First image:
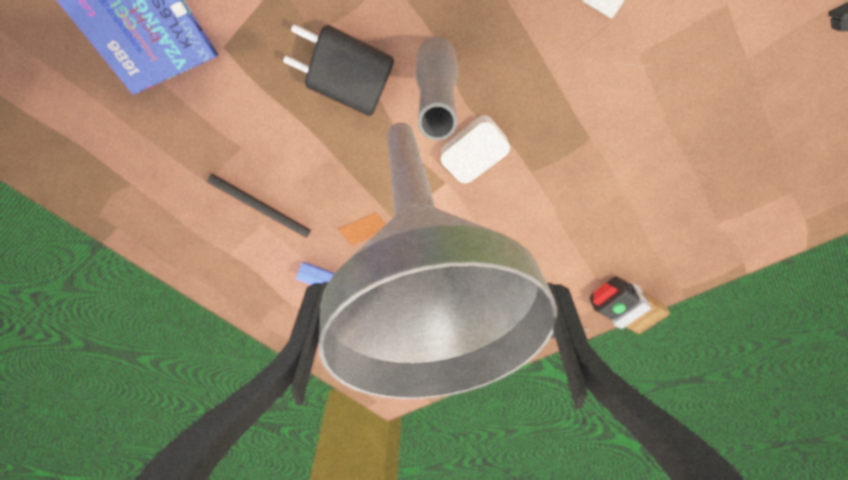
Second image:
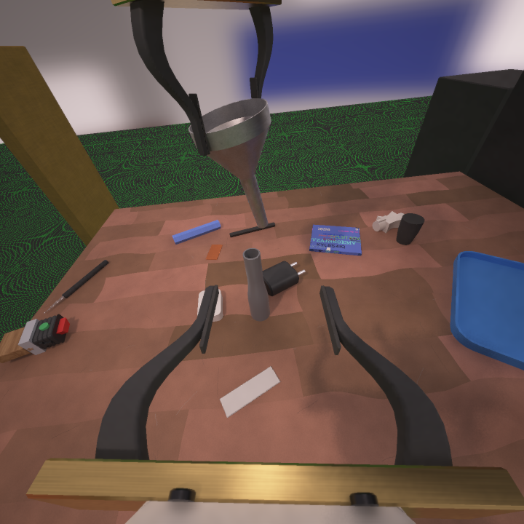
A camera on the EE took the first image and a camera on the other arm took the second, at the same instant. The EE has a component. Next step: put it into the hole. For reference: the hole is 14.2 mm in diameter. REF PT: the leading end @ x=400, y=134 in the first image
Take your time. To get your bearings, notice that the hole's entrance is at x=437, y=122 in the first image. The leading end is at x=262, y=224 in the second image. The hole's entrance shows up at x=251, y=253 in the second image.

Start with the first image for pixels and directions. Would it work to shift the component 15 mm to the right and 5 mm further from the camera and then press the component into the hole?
No. Swing the component's tail end 9° to the left and 5° nearer to the camera, pivoting on its leading end. Then make that move, and guide it straight in.

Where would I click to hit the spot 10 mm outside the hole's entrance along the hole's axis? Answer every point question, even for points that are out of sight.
x=437, y=131

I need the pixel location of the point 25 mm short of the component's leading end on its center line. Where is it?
x=407, y=173

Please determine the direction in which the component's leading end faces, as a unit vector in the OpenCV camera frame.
[-0.14, -0.69, 0.71]

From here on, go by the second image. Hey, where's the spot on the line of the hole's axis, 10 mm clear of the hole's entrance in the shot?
x=250, y=245

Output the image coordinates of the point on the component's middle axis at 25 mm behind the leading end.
x=255, y=201

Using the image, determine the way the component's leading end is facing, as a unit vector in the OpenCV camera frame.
[0.25, 0.65, 0.72]

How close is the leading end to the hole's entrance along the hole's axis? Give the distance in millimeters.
27 mm

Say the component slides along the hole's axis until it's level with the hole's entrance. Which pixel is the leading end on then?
x=265, y=247

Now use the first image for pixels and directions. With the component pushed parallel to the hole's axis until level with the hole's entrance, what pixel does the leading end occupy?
x=404, y=107
